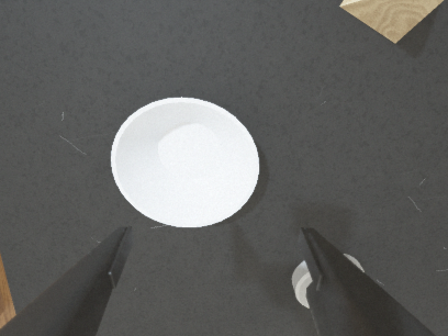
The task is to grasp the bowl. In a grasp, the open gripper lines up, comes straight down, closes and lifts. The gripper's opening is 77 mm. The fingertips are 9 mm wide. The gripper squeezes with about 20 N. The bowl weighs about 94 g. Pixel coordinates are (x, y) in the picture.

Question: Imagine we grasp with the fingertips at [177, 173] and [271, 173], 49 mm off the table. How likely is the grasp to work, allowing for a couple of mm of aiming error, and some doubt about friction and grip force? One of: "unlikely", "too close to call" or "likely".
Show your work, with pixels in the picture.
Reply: Way in: clear.
Between the pads: nothing. They close 8 mm short of it.
Answer: unlikely
